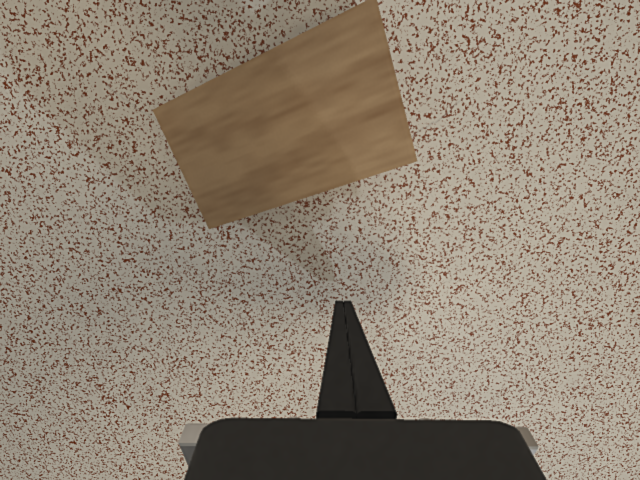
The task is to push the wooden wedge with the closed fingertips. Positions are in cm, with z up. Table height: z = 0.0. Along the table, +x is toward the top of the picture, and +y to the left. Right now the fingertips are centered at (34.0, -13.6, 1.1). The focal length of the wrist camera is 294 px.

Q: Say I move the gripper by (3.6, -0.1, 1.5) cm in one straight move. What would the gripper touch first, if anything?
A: Nothing
